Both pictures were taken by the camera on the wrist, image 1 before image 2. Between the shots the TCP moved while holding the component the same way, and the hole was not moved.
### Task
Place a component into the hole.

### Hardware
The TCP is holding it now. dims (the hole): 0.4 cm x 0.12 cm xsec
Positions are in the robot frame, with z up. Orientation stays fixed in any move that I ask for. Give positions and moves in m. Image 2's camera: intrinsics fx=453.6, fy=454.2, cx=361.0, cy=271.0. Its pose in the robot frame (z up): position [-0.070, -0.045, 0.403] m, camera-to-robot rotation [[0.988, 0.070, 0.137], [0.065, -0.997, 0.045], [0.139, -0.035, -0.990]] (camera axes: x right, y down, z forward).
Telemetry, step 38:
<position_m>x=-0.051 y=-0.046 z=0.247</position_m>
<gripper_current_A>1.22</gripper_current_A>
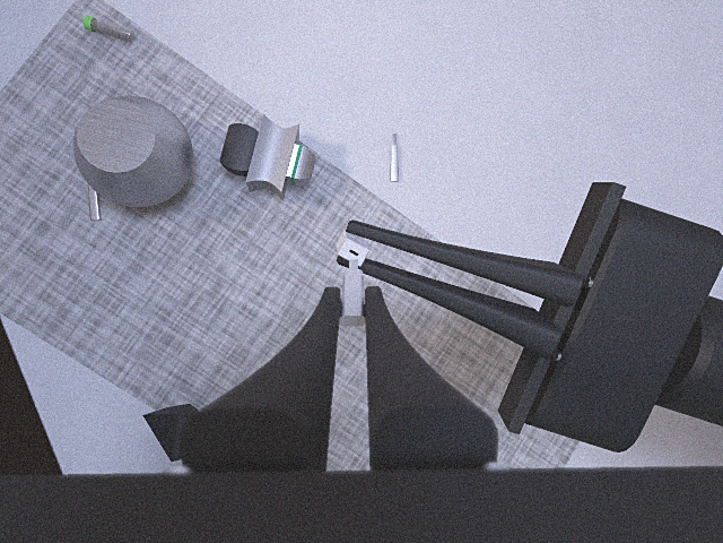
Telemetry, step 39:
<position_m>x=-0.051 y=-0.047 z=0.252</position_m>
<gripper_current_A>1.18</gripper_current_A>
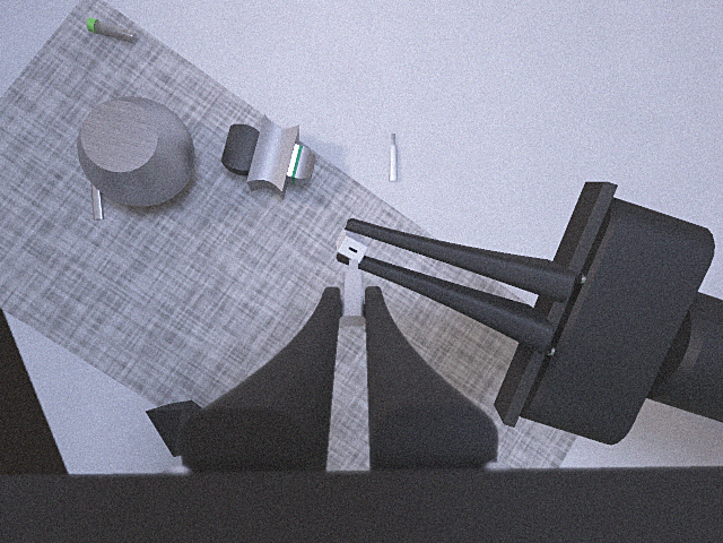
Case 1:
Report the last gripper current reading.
1.18 A
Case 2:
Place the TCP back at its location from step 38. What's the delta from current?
x=0.000 y=0.001 z=-0.005
